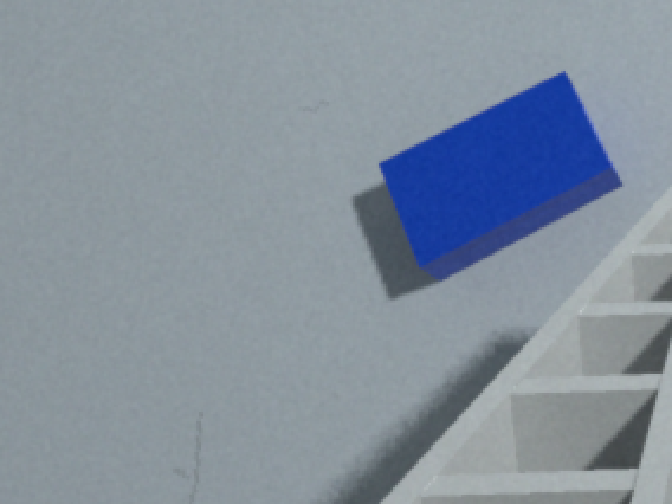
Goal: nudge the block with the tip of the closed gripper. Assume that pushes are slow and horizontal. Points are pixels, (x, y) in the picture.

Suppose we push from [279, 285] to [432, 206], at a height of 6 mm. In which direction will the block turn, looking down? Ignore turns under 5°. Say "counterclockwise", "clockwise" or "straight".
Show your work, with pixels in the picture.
In the picture, it goes mostly right.
The center of mass is at [503, 174].
The push's line passes through the center of mass.
Pushing right, through the center of mass, slides it with almost no turn.
Answer: straight
